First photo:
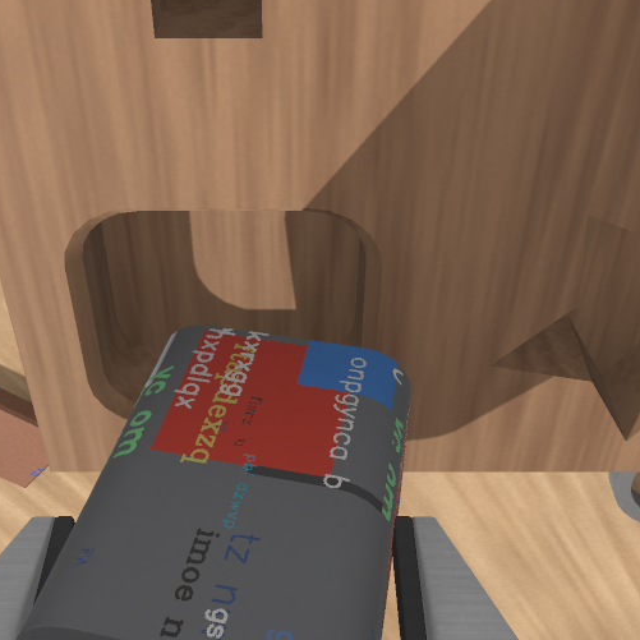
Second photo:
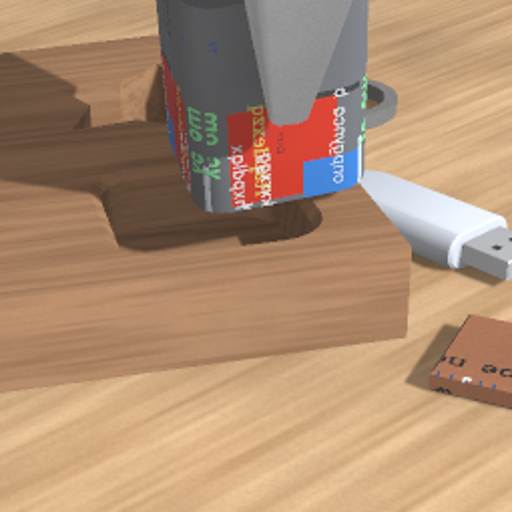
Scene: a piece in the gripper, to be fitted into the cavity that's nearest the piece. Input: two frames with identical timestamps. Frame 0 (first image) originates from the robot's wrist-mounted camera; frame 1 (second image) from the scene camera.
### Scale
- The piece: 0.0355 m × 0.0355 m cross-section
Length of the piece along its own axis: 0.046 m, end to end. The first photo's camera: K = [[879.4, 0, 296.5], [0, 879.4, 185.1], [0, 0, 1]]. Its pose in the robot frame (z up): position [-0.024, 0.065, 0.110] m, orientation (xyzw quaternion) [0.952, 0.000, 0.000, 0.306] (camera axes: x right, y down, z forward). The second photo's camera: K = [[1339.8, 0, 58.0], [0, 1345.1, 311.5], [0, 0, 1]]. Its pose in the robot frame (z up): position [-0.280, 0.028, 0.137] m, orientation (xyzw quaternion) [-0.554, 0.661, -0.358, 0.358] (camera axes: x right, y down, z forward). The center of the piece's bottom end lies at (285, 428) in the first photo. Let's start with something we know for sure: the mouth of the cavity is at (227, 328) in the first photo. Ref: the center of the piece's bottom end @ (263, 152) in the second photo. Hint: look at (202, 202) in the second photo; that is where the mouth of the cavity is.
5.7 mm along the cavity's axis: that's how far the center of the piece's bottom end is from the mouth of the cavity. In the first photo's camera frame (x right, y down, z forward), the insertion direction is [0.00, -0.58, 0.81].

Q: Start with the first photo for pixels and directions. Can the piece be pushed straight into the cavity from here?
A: No. Swing the piece's rear end 12° right and 4° to the far side, pivoting on its leading end. Move the piece 9 mm left and 14 mm to the near side. Then guide it straight in.
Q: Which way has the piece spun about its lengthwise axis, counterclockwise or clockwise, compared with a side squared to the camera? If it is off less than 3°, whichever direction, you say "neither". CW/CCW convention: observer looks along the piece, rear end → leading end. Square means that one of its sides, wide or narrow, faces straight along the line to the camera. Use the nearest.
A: Counterclockwise
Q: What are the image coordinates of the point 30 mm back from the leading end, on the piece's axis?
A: (230, 612)
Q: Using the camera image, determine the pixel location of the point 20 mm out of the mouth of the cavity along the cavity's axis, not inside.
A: (216, 442)
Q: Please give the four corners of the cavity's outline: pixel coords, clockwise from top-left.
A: (70, 220), (370, 220), (358, 418), (107, 418)
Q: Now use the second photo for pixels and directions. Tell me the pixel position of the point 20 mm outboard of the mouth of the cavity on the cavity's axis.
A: (199, 109)
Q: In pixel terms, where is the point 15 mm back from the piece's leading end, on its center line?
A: (260, 91)
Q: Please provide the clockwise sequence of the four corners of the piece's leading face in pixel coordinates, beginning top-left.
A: (162, 123), (320, 91), (373, 184), (199, 219)
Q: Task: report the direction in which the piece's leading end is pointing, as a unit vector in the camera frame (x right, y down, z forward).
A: [0.13, 0.74, 0.66]
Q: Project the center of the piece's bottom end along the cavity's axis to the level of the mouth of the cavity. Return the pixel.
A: (263, 177)
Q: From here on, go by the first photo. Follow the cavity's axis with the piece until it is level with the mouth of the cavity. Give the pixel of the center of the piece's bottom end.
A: (285, 398)
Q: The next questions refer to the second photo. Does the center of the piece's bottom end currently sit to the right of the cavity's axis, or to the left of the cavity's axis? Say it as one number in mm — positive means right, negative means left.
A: +13
